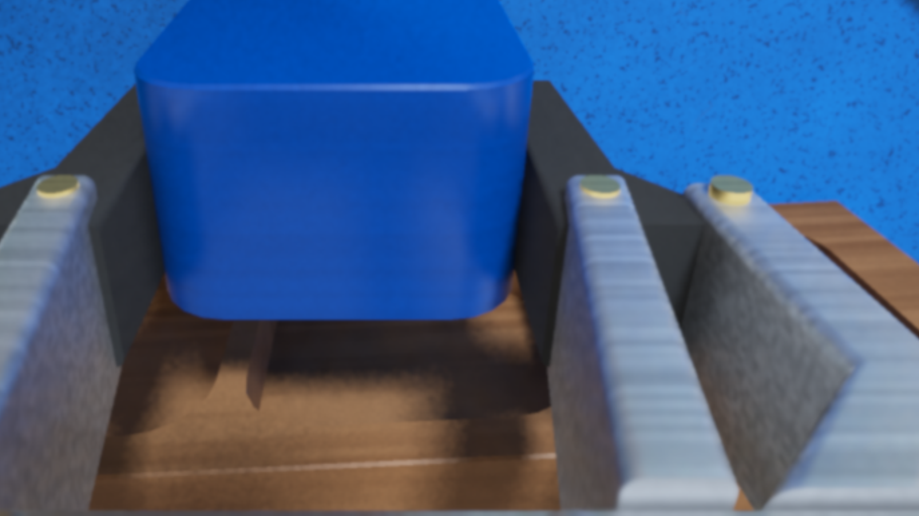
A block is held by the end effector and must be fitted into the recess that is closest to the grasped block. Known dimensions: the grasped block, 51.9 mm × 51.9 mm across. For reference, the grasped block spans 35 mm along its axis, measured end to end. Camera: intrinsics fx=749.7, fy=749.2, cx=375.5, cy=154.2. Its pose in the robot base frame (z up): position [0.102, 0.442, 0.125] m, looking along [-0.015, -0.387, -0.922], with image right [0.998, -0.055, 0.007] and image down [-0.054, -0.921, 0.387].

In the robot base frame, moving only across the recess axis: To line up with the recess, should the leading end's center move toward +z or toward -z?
-z
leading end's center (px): (344, 223)
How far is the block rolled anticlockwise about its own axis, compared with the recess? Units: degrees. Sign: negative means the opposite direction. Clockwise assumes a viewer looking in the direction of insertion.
-1
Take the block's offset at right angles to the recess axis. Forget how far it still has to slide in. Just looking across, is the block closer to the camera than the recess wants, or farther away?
closer
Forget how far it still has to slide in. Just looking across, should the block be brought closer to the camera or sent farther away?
farther away
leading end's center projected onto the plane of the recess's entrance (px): (354, 348)
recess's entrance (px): (405, 316)
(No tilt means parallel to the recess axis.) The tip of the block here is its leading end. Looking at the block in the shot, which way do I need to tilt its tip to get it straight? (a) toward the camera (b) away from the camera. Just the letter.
a
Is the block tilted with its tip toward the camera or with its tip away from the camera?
It's tilted 4° with its tip away from the camera.
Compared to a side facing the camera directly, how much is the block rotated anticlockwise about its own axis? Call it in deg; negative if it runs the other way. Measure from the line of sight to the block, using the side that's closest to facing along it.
-3
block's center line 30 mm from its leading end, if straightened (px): (330, 52)
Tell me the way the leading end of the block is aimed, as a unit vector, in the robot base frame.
[-0.05, -1.00, -0.07]
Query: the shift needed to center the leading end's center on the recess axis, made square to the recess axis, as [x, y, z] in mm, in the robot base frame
[9.7, 0.0, -9.2]
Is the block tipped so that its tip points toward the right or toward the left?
Its tip points toward the left.
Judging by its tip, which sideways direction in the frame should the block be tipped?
Right
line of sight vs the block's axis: 58°
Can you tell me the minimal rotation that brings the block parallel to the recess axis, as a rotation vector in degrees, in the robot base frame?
[-4, 0, 3]
